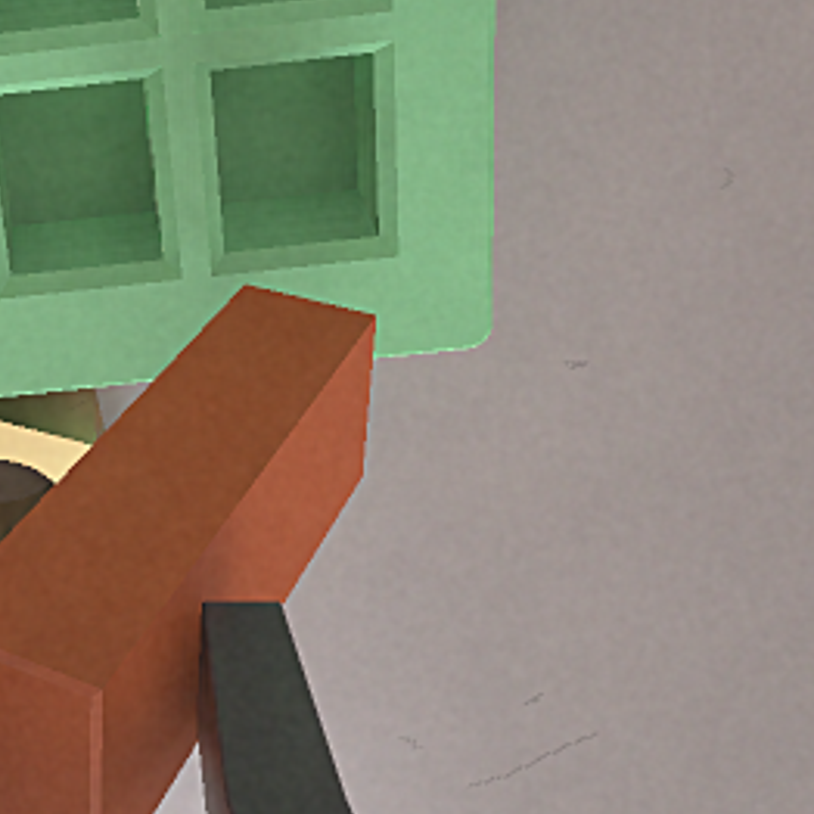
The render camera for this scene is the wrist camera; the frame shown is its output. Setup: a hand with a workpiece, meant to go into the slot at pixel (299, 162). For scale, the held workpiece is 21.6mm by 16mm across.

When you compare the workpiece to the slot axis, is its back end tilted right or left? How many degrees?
Left, 27°
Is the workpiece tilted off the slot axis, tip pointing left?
No
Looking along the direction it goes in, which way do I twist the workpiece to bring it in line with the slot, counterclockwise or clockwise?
Twist it 6° counterclockwise.
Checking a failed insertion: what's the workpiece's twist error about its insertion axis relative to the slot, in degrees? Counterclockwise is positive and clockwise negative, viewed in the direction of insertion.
-6°
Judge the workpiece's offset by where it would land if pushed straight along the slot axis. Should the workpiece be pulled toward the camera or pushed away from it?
pulled
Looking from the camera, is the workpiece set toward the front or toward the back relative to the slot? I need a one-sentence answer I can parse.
It is set toward the back.
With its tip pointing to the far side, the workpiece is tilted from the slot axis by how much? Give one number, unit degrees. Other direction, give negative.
14
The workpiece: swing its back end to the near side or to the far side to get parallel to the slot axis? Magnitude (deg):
Far side, 14°
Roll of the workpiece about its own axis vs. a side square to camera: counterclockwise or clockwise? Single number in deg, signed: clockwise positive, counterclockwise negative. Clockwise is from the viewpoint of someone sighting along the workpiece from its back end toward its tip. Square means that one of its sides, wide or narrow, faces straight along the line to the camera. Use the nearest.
-28
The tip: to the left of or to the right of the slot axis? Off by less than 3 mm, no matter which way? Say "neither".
Left
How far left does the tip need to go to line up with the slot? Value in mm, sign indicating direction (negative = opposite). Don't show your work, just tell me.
-7
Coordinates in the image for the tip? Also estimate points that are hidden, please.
[305, 377]
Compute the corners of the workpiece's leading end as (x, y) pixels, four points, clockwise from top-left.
[251, 287], [372, 316], [359, 467], [244, 434]
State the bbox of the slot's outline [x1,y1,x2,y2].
[211, 58, 382, 261]
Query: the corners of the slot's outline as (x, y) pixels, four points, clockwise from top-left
[211, 77], [377, 58], [382, 244], [226, 261]
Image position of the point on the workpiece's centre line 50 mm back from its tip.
[116, 625]
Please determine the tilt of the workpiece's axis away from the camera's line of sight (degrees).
35°
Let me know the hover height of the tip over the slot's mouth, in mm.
12 mm
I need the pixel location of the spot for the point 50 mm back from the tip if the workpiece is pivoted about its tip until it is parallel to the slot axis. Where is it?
[401, 702]
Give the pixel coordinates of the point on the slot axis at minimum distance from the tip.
[317, 210]
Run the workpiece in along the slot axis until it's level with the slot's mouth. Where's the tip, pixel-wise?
[289, 322]
